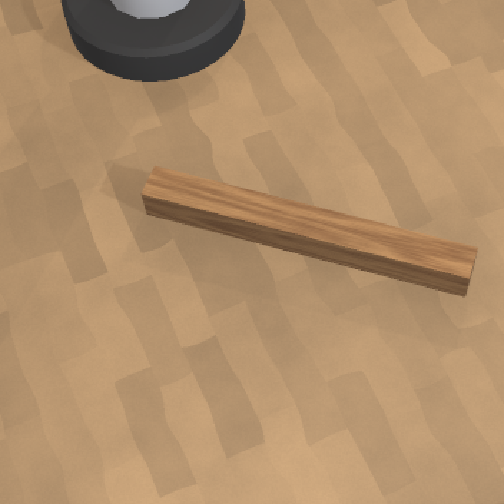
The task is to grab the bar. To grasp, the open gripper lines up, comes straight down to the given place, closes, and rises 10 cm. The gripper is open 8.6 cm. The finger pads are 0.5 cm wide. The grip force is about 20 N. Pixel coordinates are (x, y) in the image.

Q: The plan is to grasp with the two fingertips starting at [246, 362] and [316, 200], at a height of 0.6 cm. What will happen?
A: It's held firmly, and lifts cleanly.
